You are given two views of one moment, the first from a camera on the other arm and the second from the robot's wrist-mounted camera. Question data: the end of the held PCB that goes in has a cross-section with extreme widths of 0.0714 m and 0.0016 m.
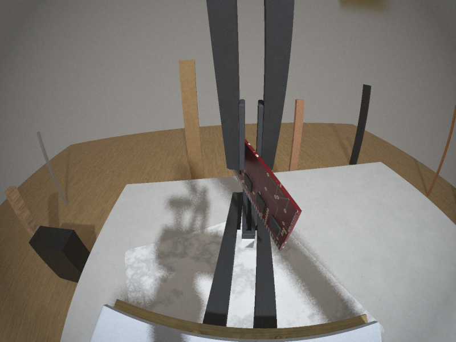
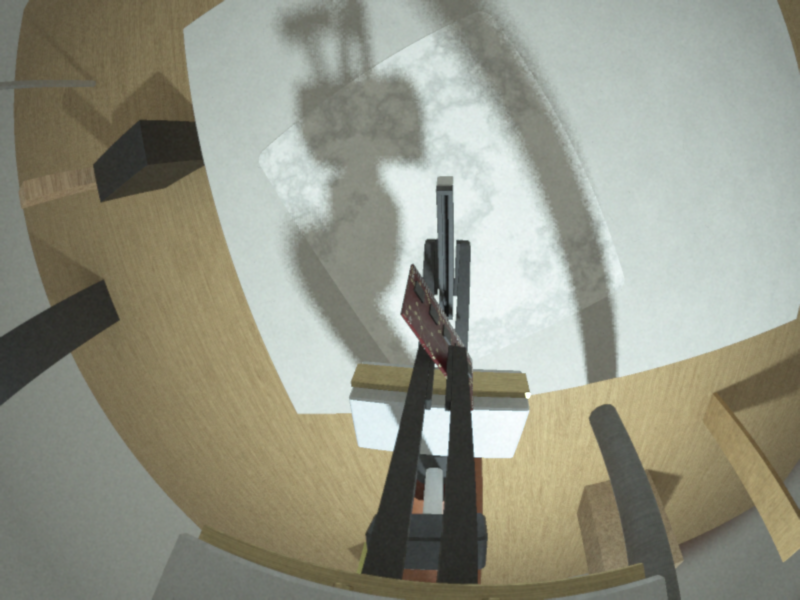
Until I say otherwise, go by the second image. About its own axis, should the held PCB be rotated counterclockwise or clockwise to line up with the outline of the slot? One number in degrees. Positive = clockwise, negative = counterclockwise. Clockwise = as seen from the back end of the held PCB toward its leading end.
25
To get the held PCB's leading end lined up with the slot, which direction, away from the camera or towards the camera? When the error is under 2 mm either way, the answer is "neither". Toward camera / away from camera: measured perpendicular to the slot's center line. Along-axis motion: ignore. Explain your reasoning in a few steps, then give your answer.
The second image: leading end at (445, 317), slot at (446, 263)
The first image: leading end at (249, 197), slot at (248, 185)
Let g be the gap along the axis, d the offset away from the second image's camera, and s the offset to the right in the second image
s ≈ 1.0 mm
In the second image it looks 27.7 mm out along the axis: 0.53 g + 0.85 d = 27.7
In the first image it looks -7.4 mm out along the axis: 0.65 g - 0.76 d = -7.4
Solving: g = 15.5 mm, d = 23.0 mm
Answer: Towards
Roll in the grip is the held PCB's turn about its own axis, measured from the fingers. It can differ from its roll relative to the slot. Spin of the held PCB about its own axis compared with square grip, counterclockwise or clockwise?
Counterclockwise
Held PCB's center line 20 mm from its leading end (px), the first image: (251, 173)
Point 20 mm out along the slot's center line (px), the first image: (249, 164)
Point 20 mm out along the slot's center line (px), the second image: (445, 286)
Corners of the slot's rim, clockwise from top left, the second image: (441, 195), (448, 195), (449, 317), (443, 317)
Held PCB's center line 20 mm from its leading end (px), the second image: (444, 345)
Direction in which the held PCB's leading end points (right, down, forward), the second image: [0.13, -0.61, 0.79]
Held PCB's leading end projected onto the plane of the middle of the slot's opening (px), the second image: (446, 298)
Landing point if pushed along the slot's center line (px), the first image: (248, 212)
